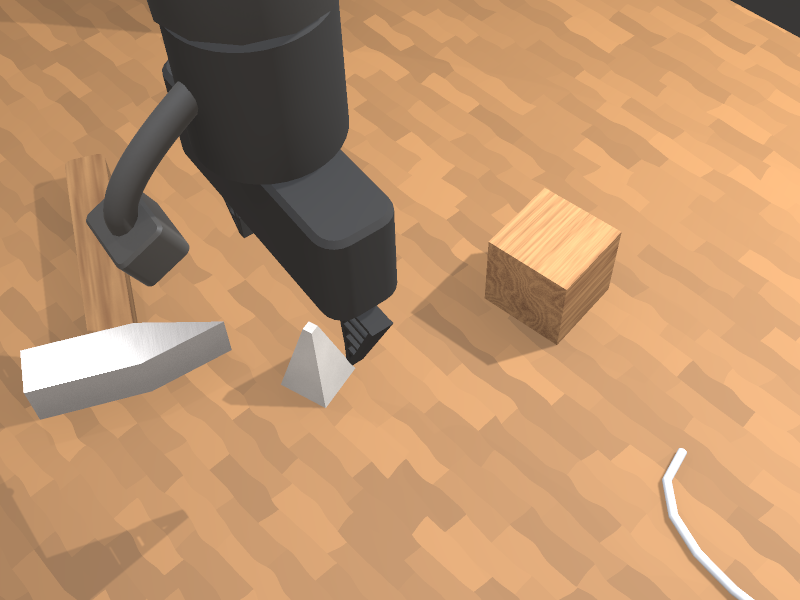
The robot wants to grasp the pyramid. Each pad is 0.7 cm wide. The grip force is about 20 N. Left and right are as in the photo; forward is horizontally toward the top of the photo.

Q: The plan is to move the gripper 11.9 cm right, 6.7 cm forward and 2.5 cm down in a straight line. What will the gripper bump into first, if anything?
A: Nothing
